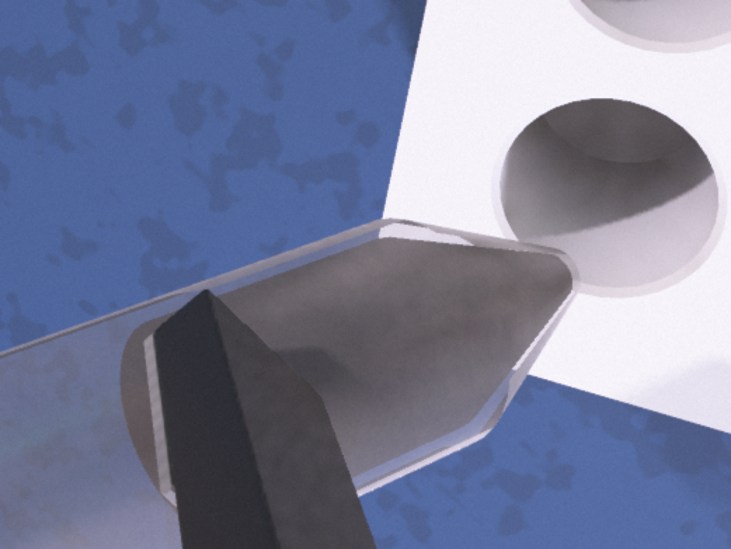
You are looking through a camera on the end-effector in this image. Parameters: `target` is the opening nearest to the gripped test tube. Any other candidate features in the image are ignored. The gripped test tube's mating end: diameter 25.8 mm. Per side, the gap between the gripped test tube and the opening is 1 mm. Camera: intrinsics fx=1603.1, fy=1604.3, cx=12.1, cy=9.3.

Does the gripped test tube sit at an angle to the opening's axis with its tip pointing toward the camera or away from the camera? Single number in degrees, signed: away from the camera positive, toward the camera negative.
-2

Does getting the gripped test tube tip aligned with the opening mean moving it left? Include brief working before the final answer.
Tip at [558, 274], opening at [605, 197]
Gap along the axis ≈ 31.5 mm
Pushed straight in, it lands at [579, 168]
Its miss has a component of 31.3 px left
Scale that way ≈ 7.93 px/mm
Offset = 31.3 / 7.93 = 3.9 mm
Answer: no

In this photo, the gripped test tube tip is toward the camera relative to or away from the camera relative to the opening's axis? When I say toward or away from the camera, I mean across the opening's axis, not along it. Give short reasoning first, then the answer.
Tip at [558, 274], opening at [605, 197]
Gap along the axis ≈ 31.5 mm
Pushed straight in, it lands at [579, 168]
Its miss has a component of 23.2 px toward the camera
Scale that way ≈ 6.79 px/mm
Offset = 23.2 / 6.79 = 3.4 mm
Answer: toward

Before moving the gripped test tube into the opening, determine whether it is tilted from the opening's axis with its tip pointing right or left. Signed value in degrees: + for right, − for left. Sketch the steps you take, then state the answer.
Tip at [558, 274]
50 mm back along its center line: [229, 408]
If it were straight, that would be at [508, 524]
The difference has a component of 303.9 px left
At about 10.74 px/mm, that's 303.9 / 10.74 = 28.3 mm
Its tail end leans asin(28.3 / 50) = 34° that way, so its tip points right
Answer: 34
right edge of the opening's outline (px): [716, 219]
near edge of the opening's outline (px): [623, 103]
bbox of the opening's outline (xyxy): [499, 101, 718, 290]
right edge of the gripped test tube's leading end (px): [580, 287]
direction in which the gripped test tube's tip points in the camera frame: [0.84, -0.19, 0.51]
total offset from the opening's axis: 5.2 mm
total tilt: 35°
